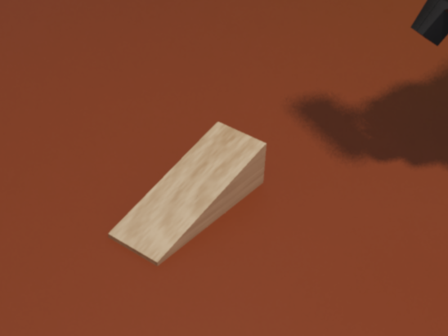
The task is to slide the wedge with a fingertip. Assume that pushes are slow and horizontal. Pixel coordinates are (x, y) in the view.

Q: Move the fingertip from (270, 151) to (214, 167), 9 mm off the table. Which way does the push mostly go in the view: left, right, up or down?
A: left

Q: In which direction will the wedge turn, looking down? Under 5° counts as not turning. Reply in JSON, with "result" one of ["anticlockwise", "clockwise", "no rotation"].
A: {"result": "anticlockwise"}
